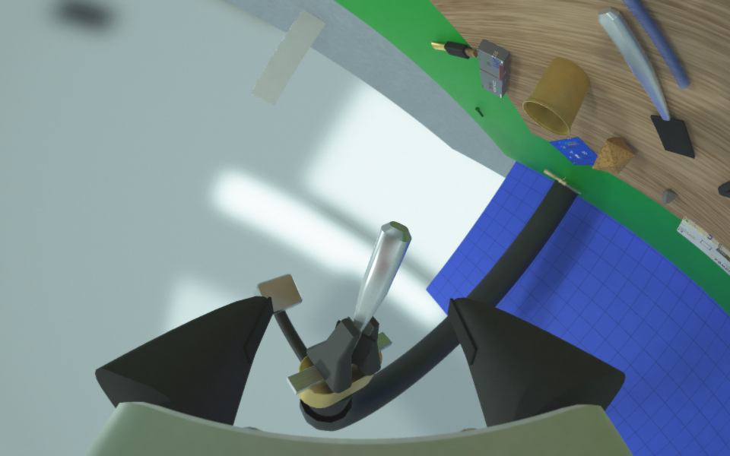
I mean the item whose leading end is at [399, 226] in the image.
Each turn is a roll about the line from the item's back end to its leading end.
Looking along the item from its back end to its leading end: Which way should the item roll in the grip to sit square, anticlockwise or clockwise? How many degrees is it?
27 degrees anticlockwise

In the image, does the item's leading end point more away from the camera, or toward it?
toward

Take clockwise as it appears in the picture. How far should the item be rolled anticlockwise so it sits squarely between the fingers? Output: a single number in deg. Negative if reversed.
-27
